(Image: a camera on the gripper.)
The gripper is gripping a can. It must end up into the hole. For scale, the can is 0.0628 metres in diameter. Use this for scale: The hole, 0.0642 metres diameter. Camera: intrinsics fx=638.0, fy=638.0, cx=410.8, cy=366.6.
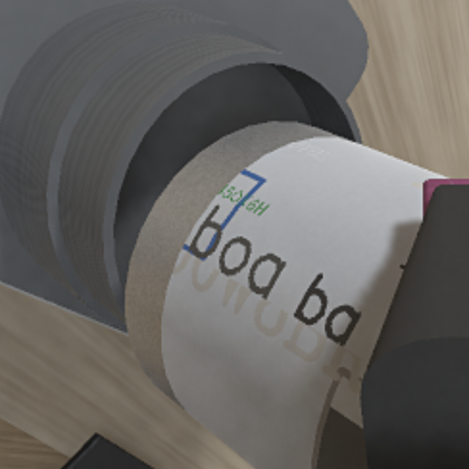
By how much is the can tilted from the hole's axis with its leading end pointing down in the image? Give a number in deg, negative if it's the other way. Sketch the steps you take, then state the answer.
Leading end at (262, 274)
30 mm back along its center line: (365, 334)
If it were straight, that would be at (365, 336)
The difference has a component of 1.8 px up in the image
At about 5.33 px/mm, that's 1.8 / 5.33 = 0.3 mm
Its rear end leans asin(0.3 / 30) = 1° that way, so its leading end points down in the image
So: +1

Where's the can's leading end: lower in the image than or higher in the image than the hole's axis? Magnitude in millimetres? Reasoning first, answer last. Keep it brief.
Leading end at (262, 274), hole at (256, 222)
Gap along the axis ≈ 9.3 mm
Pushed straight in, it lands at (235, 257)
Its miss has a component of 40.7 px down in the image
Scale that way ≈ 4.61 px/mm
Offset = 40.7 / 4.61 = 8.8 mm
So: Lower, 8.8 mm

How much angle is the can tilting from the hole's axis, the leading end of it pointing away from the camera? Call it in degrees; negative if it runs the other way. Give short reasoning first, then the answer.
If it were straight, the can would be seen about 46° from end-on
It's seen about 45° from end-on
Its rear end leans 46 - 45 = 1° toward the camera, so its leading end points away from the camera
So: +1

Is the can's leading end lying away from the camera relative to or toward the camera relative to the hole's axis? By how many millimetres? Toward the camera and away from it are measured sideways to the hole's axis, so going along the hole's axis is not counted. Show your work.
Leading end at (262, 274), hole at (256, 222)
Gap along the axis ≈ 9.3 mm
Pushed straight in, it lands at (235, 257)
Its miss has a component of 1.6 px toward the camera
Scale that way ≈ 3.5 px/mm
Offset = 1.6 / 3.5 = 0.5 mm
So: Toward, 0.5 mm
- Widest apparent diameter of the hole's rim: 302 px
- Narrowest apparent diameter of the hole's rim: 232 px
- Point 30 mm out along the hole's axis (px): (354, 276)
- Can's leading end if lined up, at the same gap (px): (284, 238)
